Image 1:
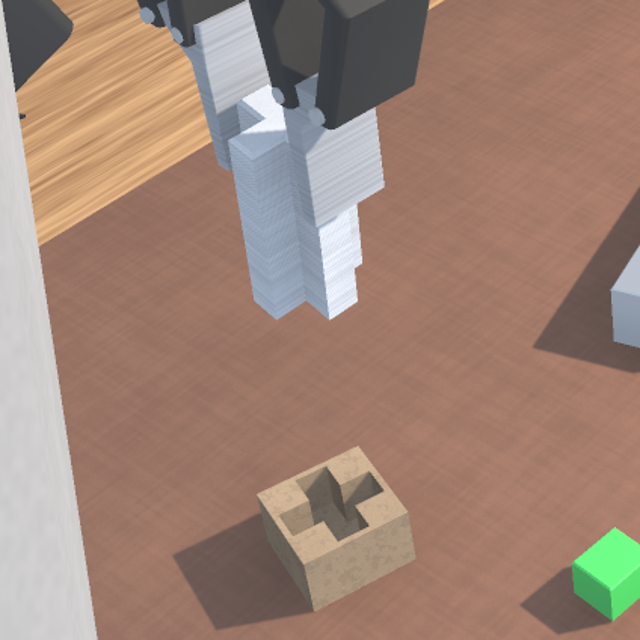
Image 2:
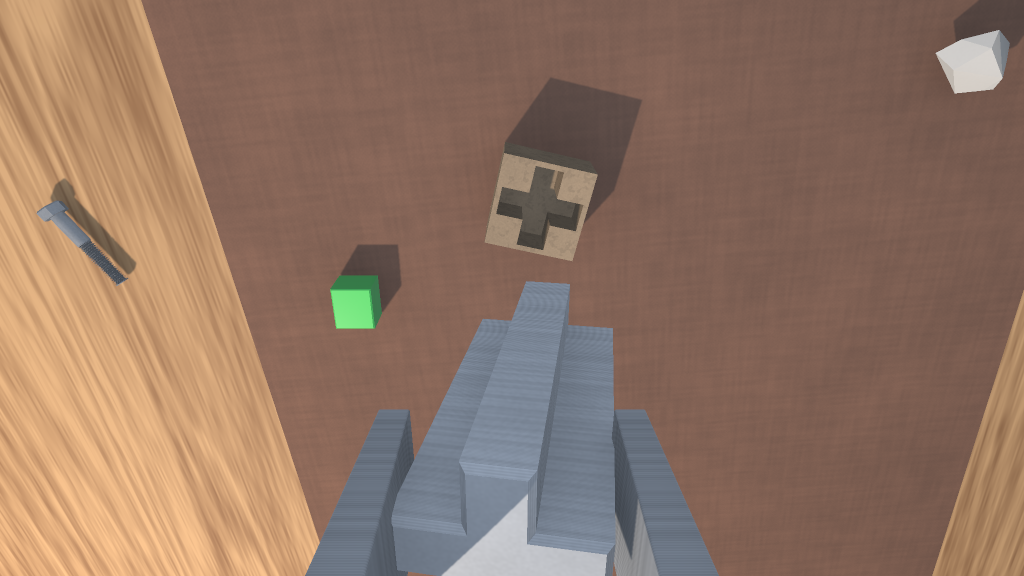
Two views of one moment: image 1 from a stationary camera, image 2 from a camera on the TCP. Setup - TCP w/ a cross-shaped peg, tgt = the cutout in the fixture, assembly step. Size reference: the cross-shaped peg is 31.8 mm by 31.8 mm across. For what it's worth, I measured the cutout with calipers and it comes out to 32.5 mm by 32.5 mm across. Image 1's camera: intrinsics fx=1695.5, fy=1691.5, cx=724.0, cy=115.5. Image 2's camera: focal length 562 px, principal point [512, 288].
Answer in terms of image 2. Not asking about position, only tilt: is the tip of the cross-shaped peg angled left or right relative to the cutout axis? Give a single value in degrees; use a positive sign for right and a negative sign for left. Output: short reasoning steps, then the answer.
Tip at [546, 340]
50 mm back along its center line: [516, 477]
If it were straight, that would be at [562, 490]
The difference has a component of 44.6 px left
At about 5.95 px/mm, that's 44.6 / 5.95 = 7.5 mm
Its tail end leans asin(7.5 / 50) = 9° that way, so its tip points right
So: 9

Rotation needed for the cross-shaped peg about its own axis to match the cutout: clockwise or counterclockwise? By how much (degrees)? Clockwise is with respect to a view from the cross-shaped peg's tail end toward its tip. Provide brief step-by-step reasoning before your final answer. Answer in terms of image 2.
Across its tip, its midline runs from [488, 335] to [606, 345]
Matched to the cutout, that would run from [489, 324] to [604, 356]
So it's rolled about 13° counterclockwise
So: 13° clockwise

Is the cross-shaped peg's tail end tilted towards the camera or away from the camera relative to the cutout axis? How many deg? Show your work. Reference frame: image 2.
Tip at [546, 340]
50 mm back along its center line: [516, 477]
If it were straight, that would be at [562, 490]
The difference has a component of 15.1 px towards the camera
At about 4.55 px/mm, that's 15.1 / 4.55 = 3.3 mm
Its tail end leans asin(3.3 / 50) = 4° that way, so its tip points away from the camera
So: 4° towards

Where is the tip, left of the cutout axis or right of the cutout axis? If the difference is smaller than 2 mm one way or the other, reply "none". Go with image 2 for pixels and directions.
Left

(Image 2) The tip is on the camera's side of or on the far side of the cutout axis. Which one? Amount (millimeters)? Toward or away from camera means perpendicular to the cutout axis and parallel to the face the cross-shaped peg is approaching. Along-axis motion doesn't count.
5.7 mm to the far side

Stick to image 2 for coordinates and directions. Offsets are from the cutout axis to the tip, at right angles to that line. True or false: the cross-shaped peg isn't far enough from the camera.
False
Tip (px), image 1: [309, 284]
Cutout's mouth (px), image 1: [331, 503]
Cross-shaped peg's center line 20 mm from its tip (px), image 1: [303, 238]
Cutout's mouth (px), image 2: [539, 209]
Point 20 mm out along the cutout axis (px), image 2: [542, 225]
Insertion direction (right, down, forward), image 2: [0.00, -0.42, 0.91]
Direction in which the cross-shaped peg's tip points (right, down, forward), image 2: [0.16, -0.37, 0.91]
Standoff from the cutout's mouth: 91.2 mm
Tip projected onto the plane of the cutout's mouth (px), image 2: [534, 224]
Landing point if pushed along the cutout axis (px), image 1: [350, 495]

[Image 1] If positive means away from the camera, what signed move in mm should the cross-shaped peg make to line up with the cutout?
-1.2 mm
